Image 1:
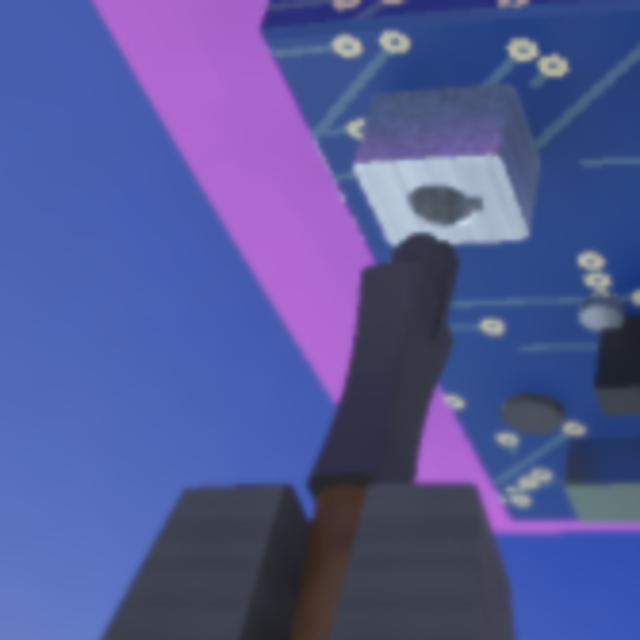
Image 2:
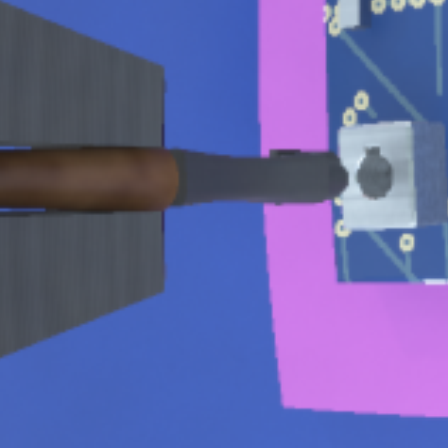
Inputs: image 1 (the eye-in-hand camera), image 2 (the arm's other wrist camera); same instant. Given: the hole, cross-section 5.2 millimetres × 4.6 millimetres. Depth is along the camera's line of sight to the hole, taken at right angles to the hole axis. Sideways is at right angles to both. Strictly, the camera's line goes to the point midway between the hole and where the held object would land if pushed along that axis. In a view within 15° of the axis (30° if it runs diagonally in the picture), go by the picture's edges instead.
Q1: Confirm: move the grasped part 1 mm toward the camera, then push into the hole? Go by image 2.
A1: Not yet. Tilt the grasped part's tail end 8 deg toward the camera, pivoting on its tip. Then make that move, and guide it straight in.
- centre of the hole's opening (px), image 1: (440, 206)
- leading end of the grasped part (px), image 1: (423, 245)
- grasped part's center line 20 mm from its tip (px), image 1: (366, 487)
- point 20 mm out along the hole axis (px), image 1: (389, 459)
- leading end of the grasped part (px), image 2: (339, 179)
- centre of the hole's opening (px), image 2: (373, 176)
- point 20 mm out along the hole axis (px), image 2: (241, 181)
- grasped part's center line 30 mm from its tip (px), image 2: (77, 179)
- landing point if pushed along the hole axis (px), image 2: (364, 178)
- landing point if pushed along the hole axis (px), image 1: (434, 195)
